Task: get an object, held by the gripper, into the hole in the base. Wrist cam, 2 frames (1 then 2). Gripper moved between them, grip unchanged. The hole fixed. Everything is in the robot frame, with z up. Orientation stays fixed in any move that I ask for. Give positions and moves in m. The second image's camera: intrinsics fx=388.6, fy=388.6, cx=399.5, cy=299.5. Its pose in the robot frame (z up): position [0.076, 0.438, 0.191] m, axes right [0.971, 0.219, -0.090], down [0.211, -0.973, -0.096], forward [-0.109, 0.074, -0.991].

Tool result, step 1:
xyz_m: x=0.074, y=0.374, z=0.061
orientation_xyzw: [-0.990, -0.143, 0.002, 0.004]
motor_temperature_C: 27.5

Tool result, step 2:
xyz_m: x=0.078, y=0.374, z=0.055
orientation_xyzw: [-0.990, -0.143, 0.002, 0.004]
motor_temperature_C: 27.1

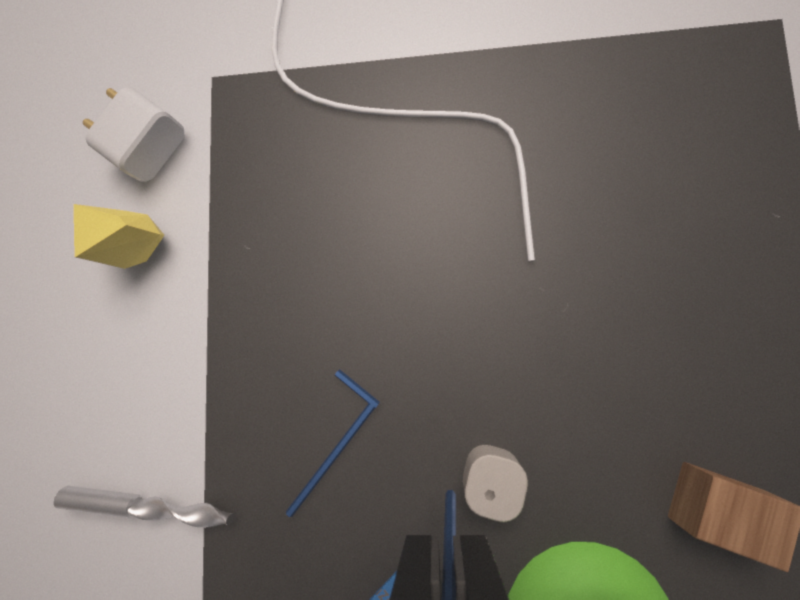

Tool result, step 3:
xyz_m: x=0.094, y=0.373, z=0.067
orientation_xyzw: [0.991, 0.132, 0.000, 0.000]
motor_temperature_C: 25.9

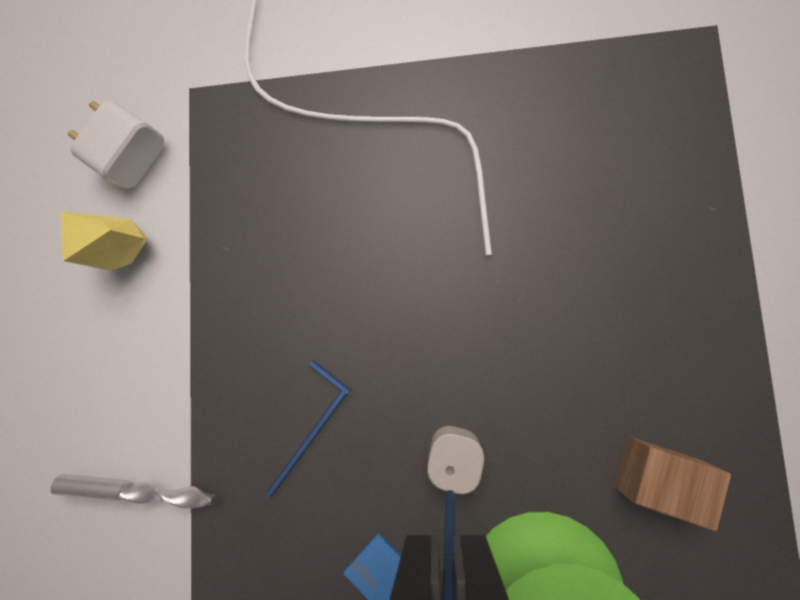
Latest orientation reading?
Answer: [0.991, 0.132, 0.000, 0.000]
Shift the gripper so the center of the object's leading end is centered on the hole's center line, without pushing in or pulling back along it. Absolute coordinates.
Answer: x=0.094, y=0.376, z=0.067
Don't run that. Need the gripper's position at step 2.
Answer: x=0.078, y=0.374, z=0.055
